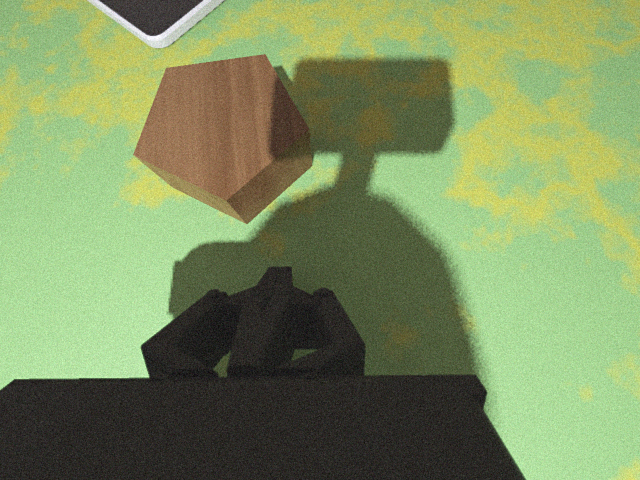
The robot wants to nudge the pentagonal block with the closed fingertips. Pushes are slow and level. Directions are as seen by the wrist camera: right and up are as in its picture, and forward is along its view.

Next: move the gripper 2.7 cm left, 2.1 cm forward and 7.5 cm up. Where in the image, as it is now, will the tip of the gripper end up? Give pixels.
(239, 144)

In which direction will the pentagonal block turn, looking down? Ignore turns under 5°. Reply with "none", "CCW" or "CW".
none
